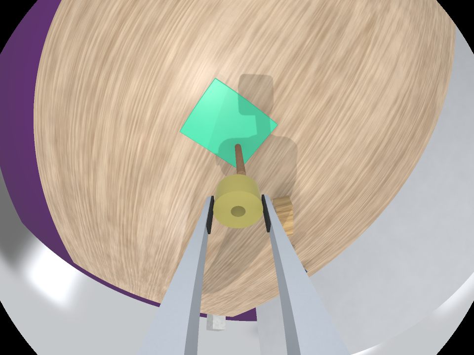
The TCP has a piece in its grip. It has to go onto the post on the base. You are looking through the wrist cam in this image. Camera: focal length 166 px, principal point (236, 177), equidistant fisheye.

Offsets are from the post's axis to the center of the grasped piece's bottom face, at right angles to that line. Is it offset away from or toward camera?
Toward
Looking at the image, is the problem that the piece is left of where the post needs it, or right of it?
It's left of it.
